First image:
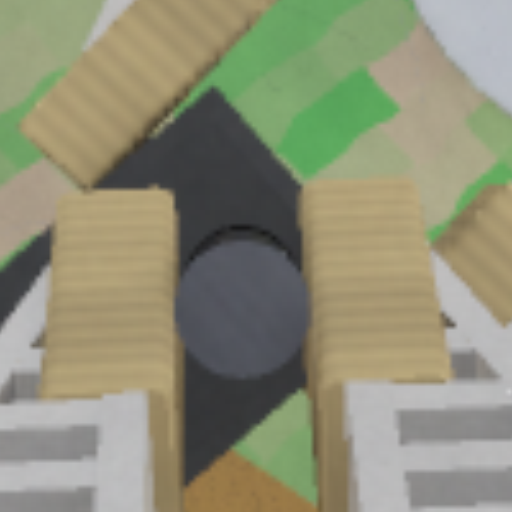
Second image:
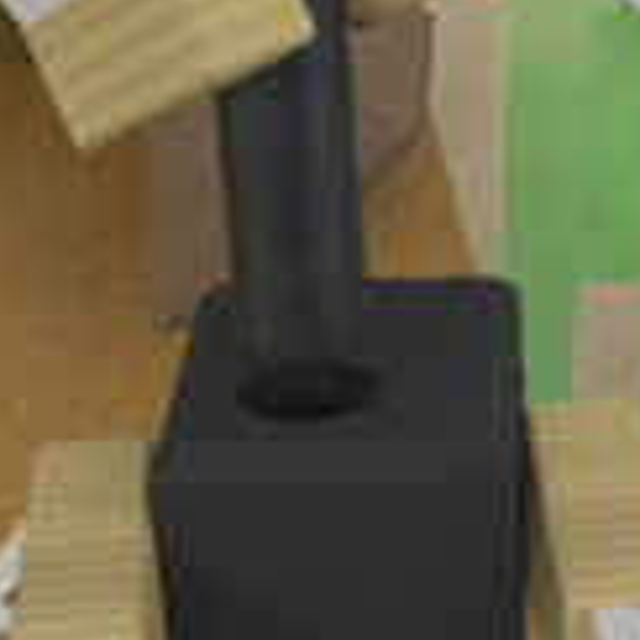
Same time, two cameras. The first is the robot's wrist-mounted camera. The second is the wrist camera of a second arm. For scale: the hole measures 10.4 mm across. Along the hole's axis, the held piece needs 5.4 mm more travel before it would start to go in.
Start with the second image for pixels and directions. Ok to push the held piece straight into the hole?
Yes. It's lined up and straight, so guide it straight in.
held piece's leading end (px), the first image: x=241, y=285
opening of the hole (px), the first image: x=241, y=282
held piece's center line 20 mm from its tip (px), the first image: x=241, y=296
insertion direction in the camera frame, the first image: [-0.01, -0.01, 1.00]
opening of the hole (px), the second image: x=309, y=390
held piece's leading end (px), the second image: x=303, y=324
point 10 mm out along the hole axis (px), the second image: x=298, y=266
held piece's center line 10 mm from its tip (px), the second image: x=292, y=196
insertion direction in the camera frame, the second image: [0.06, 0.88, 0.47]
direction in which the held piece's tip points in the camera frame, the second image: [0.06, 0.88, 0.47]
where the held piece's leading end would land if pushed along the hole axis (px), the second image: x=308, y=390
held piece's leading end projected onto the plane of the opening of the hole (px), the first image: x=241, y=282
